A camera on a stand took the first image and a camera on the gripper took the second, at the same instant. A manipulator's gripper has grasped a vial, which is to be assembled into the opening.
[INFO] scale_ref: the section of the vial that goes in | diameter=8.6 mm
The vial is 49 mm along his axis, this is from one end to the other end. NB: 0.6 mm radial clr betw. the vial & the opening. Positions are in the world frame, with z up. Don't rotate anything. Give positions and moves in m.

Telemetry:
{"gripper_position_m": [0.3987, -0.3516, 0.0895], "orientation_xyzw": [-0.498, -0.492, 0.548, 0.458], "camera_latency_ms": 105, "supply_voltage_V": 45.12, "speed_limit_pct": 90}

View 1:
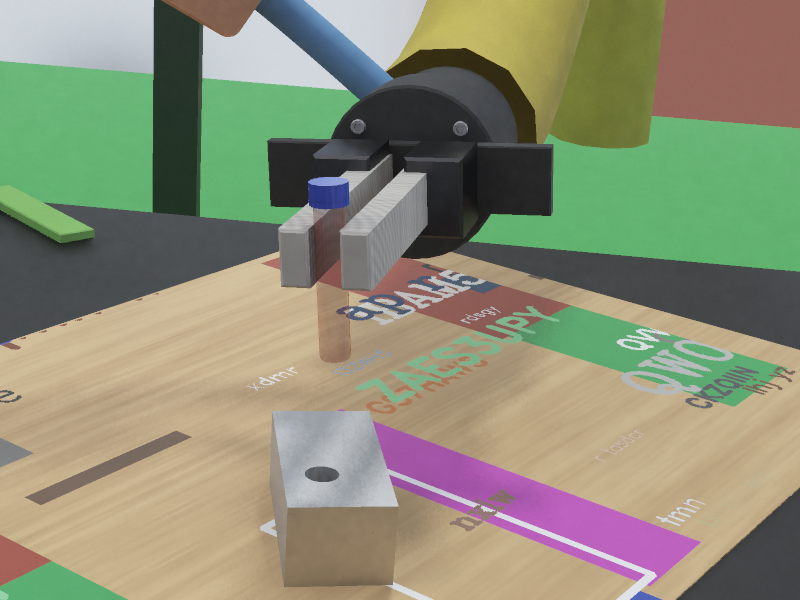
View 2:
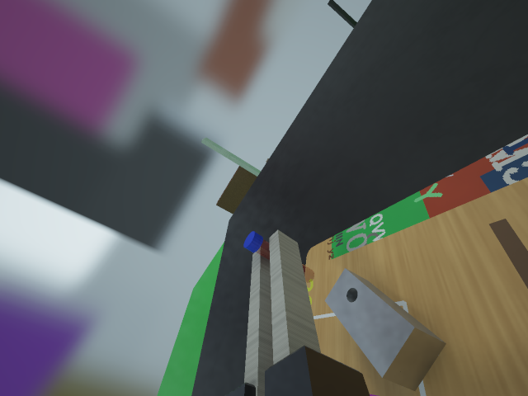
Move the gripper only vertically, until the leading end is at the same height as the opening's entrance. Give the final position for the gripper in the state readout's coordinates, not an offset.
[0.3987, -0.3516, 0.0541]
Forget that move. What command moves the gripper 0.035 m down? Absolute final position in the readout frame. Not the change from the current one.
[0.3987, -0.3516, 0.0545]
